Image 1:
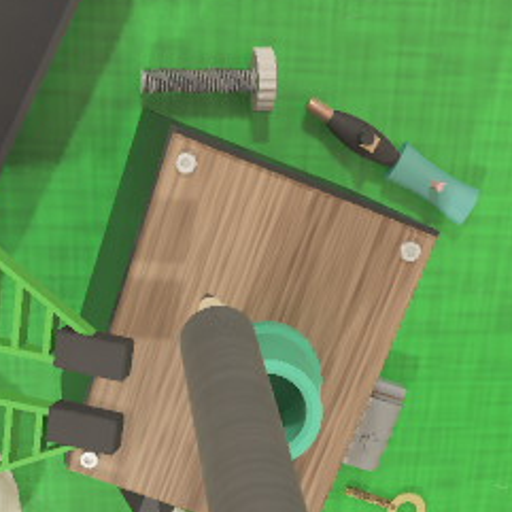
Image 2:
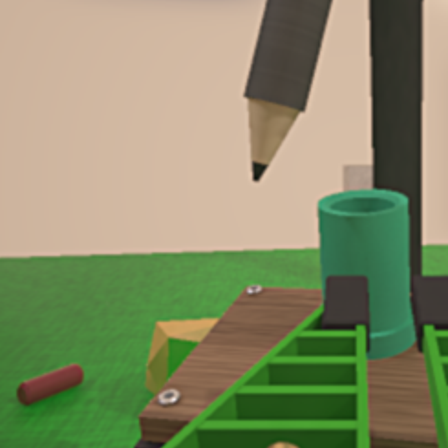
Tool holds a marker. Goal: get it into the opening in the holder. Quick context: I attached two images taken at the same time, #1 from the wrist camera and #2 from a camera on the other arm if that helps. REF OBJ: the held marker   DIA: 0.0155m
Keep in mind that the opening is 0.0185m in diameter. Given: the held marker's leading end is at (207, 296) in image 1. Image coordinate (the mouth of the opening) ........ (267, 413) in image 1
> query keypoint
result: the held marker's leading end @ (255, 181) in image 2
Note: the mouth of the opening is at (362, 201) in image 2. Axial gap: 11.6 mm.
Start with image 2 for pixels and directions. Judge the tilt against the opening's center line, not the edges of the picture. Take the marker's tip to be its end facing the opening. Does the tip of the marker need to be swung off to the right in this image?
Yes.

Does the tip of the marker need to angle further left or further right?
Further right

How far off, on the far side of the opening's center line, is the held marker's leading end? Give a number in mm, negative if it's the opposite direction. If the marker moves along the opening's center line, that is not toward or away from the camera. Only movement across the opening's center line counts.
-15.9

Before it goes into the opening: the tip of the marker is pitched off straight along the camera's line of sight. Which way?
Toward the lens

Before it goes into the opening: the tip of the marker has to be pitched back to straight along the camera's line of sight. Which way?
Away from the lens

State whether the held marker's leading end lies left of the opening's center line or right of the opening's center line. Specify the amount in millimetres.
left, 27.6 mm

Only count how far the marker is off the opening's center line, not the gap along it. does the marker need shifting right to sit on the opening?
yes

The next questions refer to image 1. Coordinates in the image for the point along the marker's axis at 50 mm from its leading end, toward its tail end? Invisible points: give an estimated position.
(237, 424)

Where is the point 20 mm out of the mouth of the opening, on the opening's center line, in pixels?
(269, 437)

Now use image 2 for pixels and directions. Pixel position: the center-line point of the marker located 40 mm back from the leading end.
(294, 21)

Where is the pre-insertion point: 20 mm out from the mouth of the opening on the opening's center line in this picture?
(359, 131)

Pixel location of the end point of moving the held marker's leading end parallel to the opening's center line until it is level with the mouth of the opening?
(259, 226)

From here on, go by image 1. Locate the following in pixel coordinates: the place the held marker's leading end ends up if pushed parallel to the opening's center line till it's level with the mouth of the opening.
(209, 288)

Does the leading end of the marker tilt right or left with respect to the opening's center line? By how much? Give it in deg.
left, 8°

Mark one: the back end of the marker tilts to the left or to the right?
right
